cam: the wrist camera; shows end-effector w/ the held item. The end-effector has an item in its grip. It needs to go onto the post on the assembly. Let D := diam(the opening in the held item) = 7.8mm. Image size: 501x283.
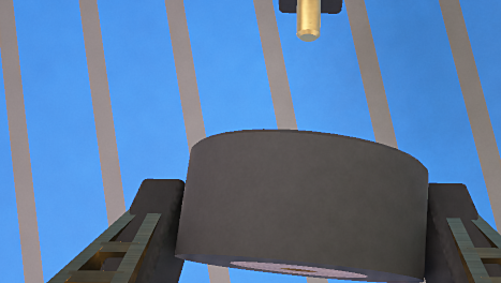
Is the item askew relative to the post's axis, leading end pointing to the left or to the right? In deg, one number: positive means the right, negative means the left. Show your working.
Leading end at (308, 164)
20 mm back along its center line: (299, 260)
If it were straight, that would be at (307, 260)
The difference has a component of 8.2 px to the left
At about 4.95 px/mm, that's 8.2 / 4.95 = 1.7 mm
Its rear end leans asin(1.7 / 20) = 5° that way, so its leading end points to the right
=> 5

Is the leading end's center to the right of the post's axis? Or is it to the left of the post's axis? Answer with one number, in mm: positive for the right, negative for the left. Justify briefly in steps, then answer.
Leading end at (308, 164), post at (308, 37)
Gap along the axis ≈ 31.5 mm
Pushed straight on, it lands at (310, 28)
Its miss has a component of 2.3 px to the right
Scale that way ≈ 4.37 px/mm
Offset = 2.3 / 4.37 = 0.5 mm
=> 0.5

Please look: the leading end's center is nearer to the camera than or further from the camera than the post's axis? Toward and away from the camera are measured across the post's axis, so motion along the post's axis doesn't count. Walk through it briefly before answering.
Leading end at (308, 164), post at (308, 37)
Gap along the axis ≈ 31.5 mm
Pushed straight on, it lands at (310, 28)
Its miss has a component of 9.1 px nearer to the camera
Scale that way ≈ 2.04 px/mm
Offset = 9.1 / 2.04 = 4.5 mm
=> nearer

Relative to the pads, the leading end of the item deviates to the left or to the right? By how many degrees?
5 deg right
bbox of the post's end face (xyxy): [299, 33, 317, 41]
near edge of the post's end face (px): (308, 33)
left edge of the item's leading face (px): (193, 153)
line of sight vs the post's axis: 63 deg
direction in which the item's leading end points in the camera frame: [0.10, -0.96, 0.25]
